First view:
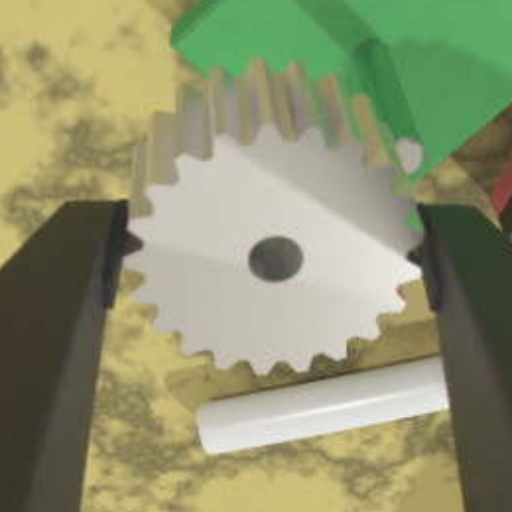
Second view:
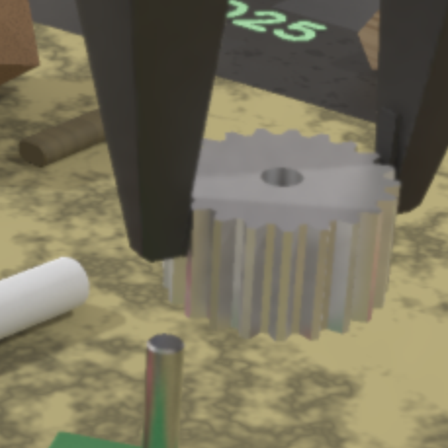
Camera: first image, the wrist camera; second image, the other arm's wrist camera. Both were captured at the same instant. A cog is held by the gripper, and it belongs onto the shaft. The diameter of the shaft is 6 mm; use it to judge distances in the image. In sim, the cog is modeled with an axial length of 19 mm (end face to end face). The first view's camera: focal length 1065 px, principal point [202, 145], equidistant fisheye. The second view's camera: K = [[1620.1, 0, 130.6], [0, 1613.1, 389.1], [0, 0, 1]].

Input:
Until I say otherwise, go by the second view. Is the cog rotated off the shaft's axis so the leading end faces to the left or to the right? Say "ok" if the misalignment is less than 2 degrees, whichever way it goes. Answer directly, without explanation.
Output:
ok
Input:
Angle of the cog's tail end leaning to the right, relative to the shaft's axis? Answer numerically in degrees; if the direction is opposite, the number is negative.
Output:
-1
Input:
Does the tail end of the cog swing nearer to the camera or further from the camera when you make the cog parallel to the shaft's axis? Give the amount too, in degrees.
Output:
Further, 1 degree
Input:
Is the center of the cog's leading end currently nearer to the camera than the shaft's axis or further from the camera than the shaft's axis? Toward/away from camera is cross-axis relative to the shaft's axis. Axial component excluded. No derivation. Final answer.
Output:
Further
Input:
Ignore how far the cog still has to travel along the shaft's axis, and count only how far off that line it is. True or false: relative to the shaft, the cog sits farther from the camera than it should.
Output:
True
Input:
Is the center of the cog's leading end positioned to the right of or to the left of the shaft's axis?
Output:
Right
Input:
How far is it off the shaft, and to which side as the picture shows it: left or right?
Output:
16.5 mm to the right
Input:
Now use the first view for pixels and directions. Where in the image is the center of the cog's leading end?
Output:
[264, 180]
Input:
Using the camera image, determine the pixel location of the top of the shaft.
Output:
[404, 158]
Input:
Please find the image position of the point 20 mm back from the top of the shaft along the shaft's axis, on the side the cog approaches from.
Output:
[428, 237]
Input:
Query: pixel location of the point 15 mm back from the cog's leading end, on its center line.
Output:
[273, 242]
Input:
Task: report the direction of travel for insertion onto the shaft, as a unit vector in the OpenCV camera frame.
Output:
[0.01, -0.47, 0.88]
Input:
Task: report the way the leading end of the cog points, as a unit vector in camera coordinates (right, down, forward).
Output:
[-0.02, -0.47, 0.88]
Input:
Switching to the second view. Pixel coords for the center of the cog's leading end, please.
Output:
[274, 283]
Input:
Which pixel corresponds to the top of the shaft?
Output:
[165, 341]
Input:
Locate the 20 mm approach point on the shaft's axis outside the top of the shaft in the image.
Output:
[171, 227]
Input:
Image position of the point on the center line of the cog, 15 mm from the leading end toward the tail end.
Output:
[280, 198]
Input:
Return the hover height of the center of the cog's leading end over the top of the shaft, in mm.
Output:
5.9 mm
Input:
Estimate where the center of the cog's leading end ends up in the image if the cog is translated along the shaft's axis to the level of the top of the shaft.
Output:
[271, 315]
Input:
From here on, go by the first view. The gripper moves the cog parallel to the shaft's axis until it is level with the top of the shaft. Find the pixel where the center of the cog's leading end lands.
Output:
[263, 158]
